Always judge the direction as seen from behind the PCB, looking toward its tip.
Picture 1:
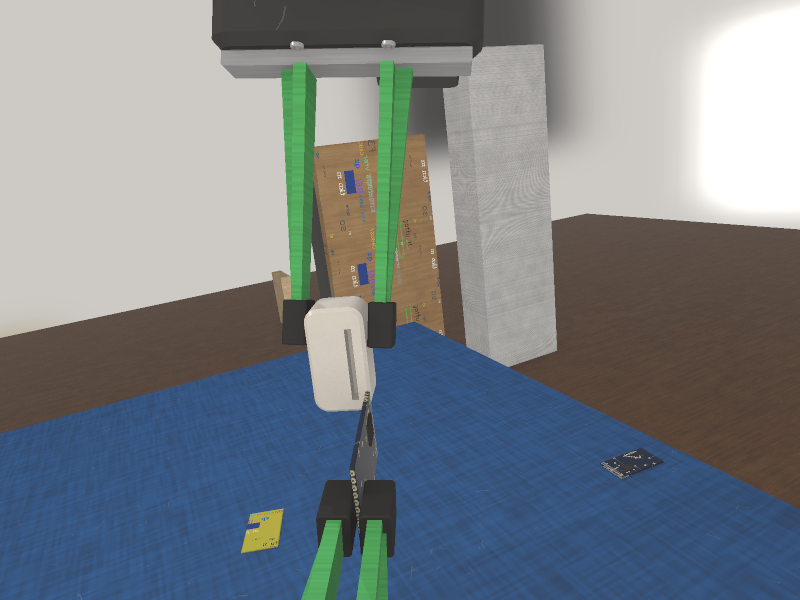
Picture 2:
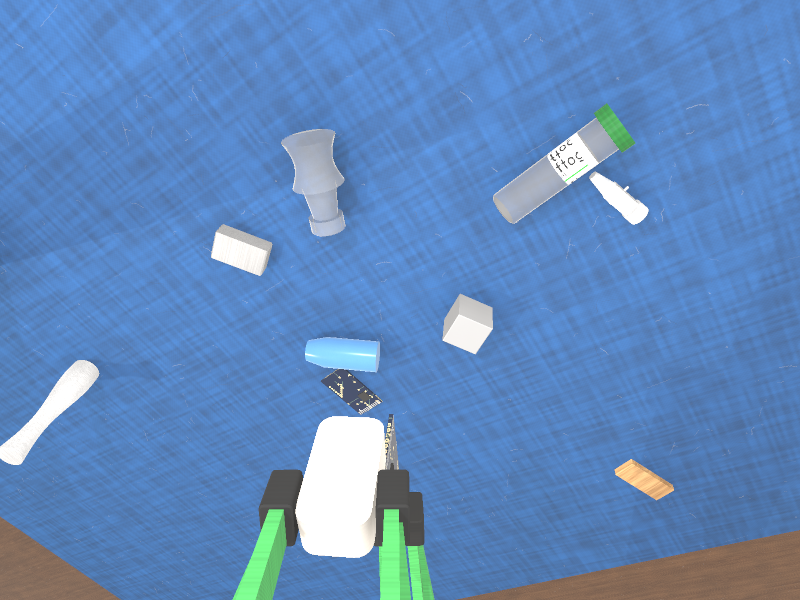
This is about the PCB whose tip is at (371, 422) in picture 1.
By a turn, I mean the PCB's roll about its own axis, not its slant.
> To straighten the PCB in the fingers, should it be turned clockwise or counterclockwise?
clockwise
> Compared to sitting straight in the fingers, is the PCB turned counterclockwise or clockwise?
counterclockwise
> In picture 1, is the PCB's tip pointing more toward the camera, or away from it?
away
